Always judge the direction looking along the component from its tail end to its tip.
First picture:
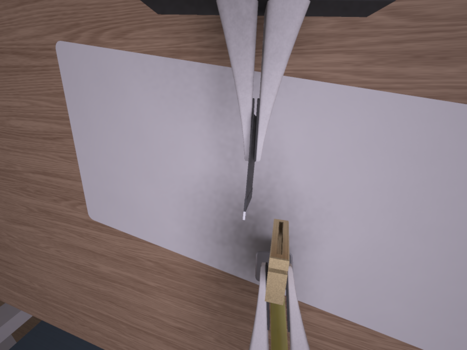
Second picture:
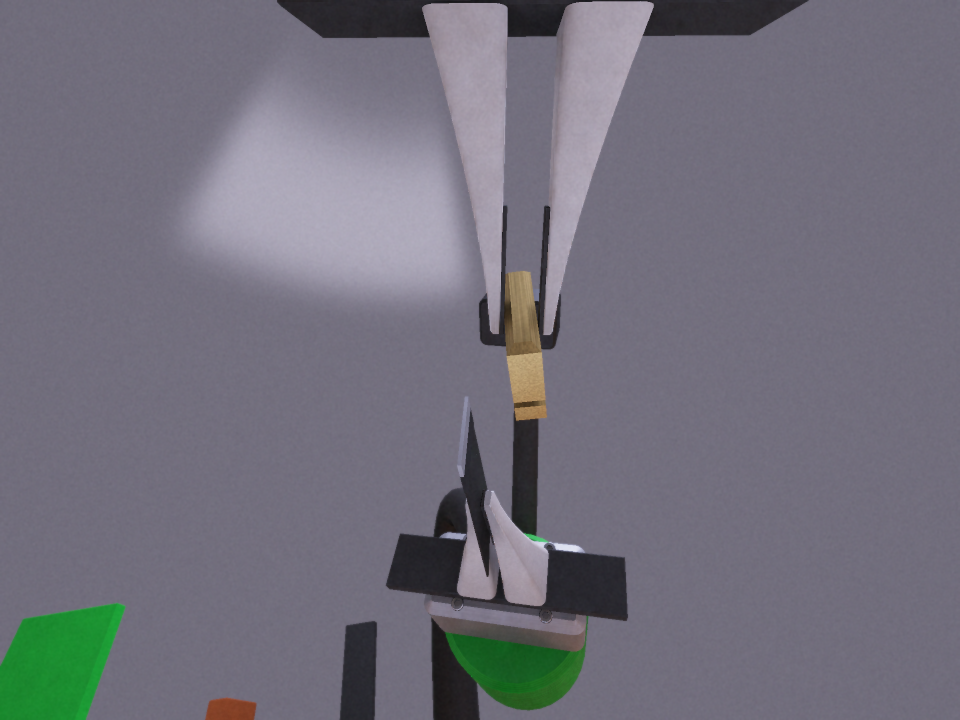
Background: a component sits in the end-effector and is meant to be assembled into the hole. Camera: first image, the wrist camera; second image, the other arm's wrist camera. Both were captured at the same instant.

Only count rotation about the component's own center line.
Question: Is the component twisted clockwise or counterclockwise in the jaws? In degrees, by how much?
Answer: clockwise, 8.2°
